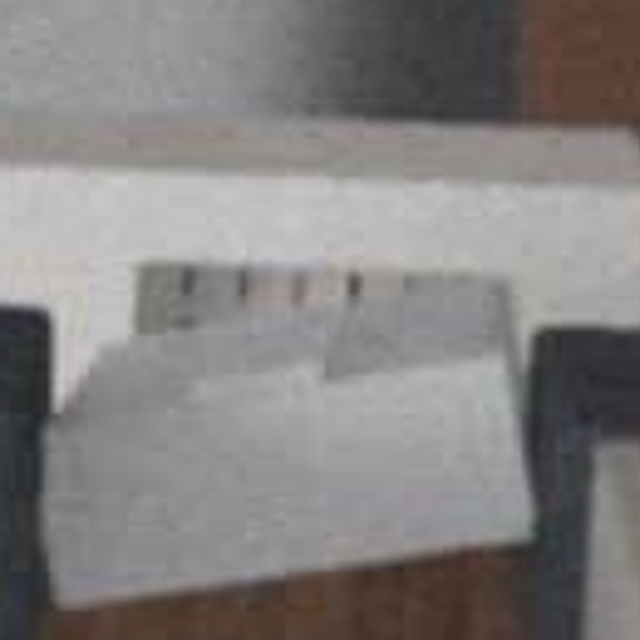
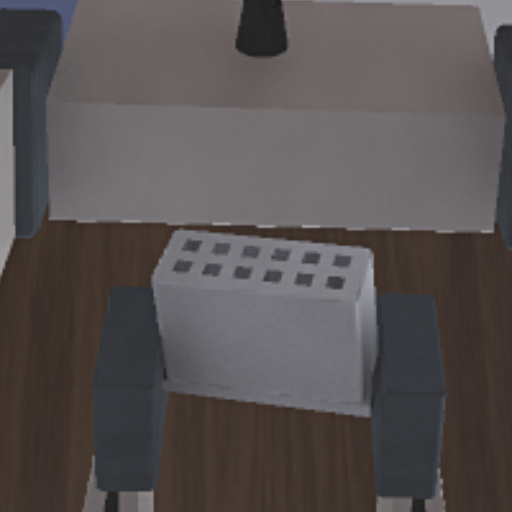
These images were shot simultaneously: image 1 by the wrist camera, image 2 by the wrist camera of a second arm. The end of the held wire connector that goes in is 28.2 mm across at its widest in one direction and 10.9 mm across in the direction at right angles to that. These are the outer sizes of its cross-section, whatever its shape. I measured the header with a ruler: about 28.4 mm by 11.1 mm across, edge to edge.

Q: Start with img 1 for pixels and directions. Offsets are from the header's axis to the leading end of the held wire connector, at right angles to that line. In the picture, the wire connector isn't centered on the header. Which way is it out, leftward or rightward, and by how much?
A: Leftward, 0.7 mm
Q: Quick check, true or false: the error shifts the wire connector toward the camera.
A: True
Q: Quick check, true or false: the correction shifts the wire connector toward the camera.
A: False
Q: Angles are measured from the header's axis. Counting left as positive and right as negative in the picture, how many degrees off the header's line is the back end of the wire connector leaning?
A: 6°
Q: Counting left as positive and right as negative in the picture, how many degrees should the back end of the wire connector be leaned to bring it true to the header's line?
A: -6°
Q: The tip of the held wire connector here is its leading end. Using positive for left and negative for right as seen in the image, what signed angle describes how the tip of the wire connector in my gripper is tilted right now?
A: -6°
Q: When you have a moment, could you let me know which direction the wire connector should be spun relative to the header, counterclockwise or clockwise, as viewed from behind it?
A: Clockwise
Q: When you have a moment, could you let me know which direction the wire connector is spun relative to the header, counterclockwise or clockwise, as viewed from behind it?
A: Counterclockwise
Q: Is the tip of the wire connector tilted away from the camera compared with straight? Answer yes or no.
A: yes
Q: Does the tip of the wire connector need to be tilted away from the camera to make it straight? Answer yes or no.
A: no
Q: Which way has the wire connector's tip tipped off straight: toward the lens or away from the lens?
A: Away from the lens, by 4°.
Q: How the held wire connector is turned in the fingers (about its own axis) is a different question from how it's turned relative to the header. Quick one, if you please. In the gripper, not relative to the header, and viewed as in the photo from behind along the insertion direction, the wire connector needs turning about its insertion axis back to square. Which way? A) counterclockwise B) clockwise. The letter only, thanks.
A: B
